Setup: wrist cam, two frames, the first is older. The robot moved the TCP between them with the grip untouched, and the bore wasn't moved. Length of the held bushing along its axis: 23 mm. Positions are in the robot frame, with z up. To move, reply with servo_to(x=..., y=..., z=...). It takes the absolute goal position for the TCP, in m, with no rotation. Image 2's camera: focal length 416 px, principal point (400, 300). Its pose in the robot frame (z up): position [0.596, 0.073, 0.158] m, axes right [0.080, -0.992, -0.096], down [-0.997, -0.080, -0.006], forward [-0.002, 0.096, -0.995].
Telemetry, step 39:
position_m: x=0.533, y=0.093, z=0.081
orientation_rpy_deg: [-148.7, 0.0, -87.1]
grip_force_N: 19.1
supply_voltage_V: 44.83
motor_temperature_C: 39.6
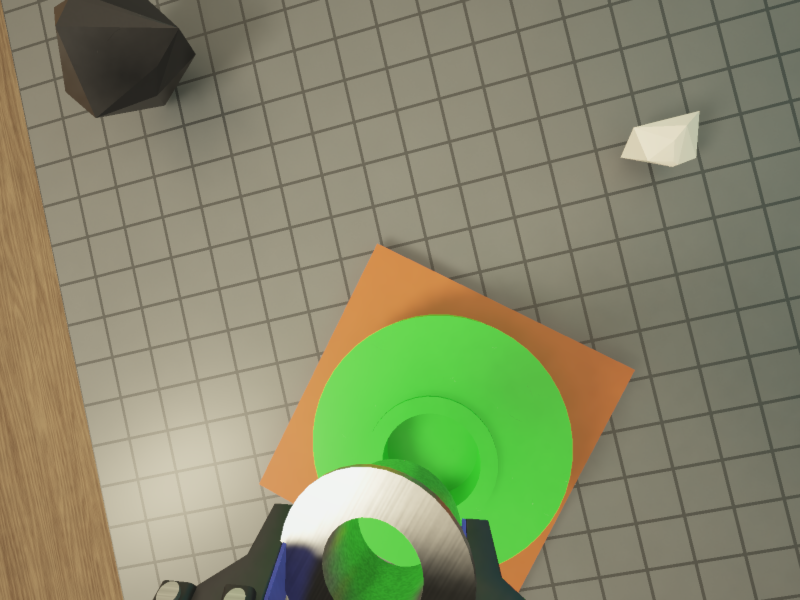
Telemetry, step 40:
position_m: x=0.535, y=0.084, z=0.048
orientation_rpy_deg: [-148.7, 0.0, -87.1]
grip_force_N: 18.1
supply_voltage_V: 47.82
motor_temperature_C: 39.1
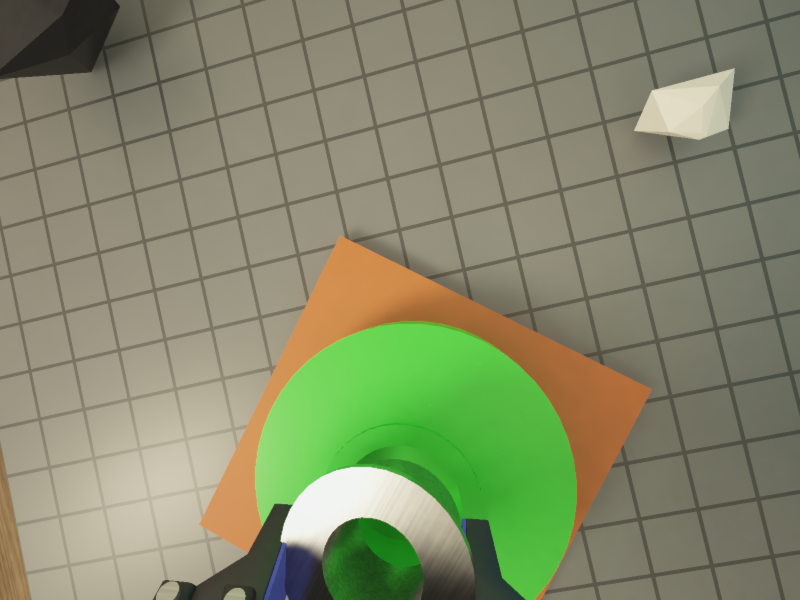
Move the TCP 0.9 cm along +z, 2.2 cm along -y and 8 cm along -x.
servo_to(x=0.455, y=0.062, z=0.057)
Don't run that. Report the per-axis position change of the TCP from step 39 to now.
x=0.002, y=-0.009, z=-0.033
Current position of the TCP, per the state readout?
x=0.535, y=0.084, z=0.048
